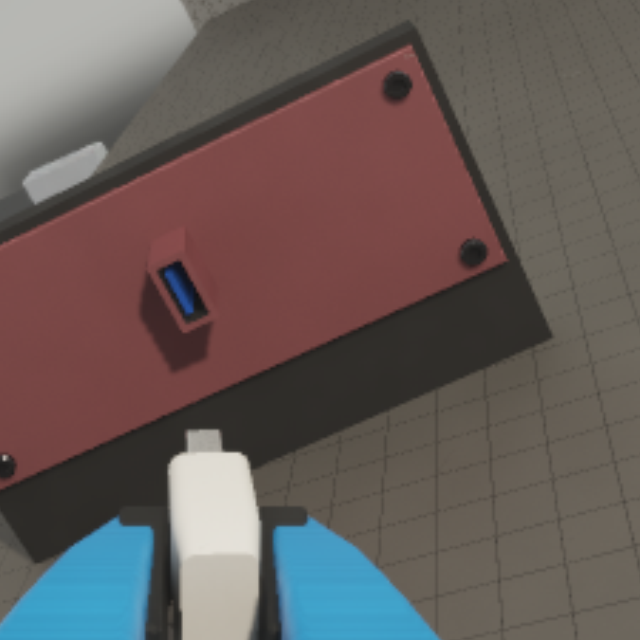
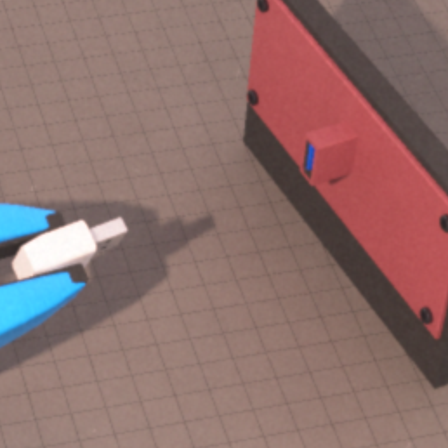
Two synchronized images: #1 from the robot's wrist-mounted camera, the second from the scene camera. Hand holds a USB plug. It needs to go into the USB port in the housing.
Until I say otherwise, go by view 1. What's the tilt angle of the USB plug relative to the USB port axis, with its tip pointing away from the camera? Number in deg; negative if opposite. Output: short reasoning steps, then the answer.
If it were straight, the USB plug would be seen about 32° from end-on
It's seen about 30° from end-on
Its tail end leans 32 - 30 = 2° nearer to the camera, so its tip points further from the camera
Answer: 2
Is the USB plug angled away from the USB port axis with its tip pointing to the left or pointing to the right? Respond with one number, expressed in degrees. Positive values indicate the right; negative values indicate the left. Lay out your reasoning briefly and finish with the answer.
Tip at [203, 469]
30 mm back along its center line: [218, 607]
If it were straight, that would be at [200, 615]
The difference has a component of 17.7 px to the right
At about 9.11 px/mm, that's 17.7 / 9.11 = 1.9 mm
Its tail end leans asin(1.9 / 30) = 4° that way, so its tip points to the left
Answer: -4
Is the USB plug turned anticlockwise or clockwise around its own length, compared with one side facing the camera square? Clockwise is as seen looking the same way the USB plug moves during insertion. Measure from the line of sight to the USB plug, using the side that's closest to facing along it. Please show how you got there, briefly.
Across its tip, its midline runs from [186, 469] to [219, 468]
Square to the camera, that would run from [186, 471] to [219, 467]
So it's rolled about 6° clockwise
Answer: Clockwise
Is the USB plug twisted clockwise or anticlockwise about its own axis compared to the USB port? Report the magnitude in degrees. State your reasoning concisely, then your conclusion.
Across its tip, its midline runs from [186, 469] to [219, 468]
Matched to the USB port, that would run from [188, 476] to [217, 461]
So it's rolled about 27° clockwise
Answer: 27 deg clockwise
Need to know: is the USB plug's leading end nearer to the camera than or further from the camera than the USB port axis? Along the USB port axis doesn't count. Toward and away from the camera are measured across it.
Nearer
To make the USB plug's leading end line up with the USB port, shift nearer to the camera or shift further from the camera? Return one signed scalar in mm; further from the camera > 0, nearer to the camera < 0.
2.1
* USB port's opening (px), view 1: [183, 292]
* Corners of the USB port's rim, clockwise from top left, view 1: [155, 270], [179, 259], [210, 313], [186, 325]
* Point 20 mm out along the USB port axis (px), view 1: [180, 336]
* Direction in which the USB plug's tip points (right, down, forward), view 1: [-0.07, -0.31, 0.95]
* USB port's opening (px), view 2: [308, 159]
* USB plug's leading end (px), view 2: [119, 231]
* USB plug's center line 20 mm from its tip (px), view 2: [59, 254]
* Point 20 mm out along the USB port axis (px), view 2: [251, 177]
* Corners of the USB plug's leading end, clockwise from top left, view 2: [121, 216], [128, 230], [117, 245], [111, 232]
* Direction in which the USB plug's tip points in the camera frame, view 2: [0.85, -0.36, 0.39]
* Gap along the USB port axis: 66.4 mm
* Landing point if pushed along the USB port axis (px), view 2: [316, 170]
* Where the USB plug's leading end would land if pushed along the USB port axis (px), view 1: [206, 283]
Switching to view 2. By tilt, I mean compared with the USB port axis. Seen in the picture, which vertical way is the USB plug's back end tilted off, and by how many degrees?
Down, 3°
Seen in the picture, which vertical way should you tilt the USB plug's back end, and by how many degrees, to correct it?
Up, 3°
